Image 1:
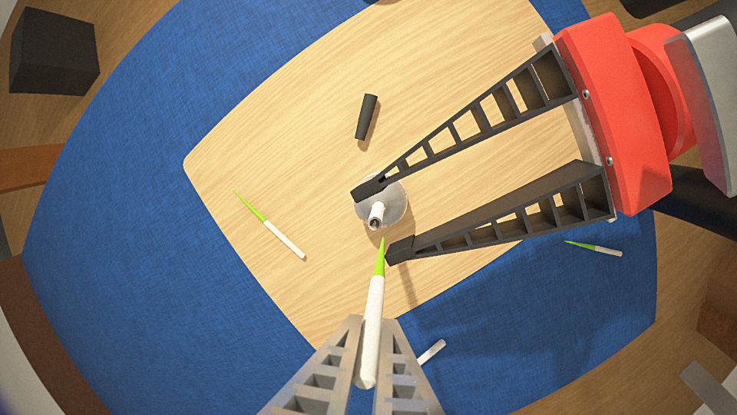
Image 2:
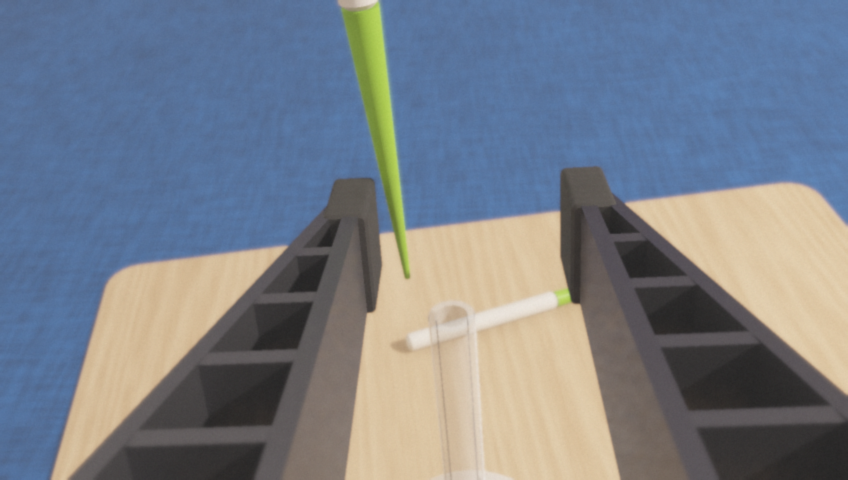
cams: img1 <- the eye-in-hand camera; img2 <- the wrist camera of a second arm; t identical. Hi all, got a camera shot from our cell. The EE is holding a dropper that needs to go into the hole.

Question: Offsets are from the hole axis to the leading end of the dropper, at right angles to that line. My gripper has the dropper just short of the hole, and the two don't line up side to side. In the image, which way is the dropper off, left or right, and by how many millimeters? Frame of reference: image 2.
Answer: Left, 8 mm
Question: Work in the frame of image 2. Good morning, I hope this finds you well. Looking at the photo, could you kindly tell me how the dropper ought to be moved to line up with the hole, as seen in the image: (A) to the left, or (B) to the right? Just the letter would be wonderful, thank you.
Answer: B
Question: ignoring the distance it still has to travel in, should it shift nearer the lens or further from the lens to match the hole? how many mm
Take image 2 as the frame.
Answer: further from the lens, 3 mm
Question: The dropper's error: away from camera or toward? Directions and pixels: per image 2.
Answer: Toward the camera.
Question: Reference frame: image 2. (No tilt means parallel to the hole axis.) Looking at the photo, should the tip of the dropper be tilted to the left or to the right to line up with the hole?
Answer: To the left.
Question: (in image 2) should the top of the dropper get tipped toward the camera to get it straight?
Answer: yes
